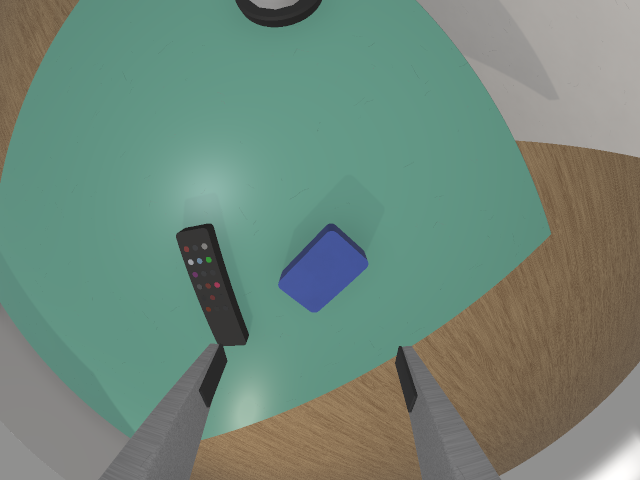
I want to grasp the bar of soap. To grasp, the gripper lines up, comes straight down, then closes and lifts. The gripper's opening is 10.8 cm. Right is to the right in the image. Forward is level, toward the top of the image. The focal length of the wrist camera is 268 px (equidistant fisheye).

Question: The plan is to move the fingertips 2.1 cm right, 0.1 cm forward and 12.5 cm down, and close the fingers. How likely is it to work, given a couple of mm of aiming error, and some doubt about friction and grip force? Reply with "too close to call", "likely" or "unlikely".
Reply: too close to call

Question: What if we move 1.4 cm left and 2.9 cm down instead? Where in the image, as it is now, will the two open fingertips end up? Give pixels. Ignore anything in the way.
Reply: [219, 323] and [368, 326]

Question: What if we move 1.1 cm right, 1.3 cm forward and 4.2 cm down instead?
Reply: [253, 302] and [401, 301]

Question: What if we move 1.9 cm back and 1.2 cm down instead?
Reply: [235, 359] and [388, 361]

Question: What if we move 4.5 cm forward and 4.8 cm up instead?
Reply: [172, 351] and [439, 357]
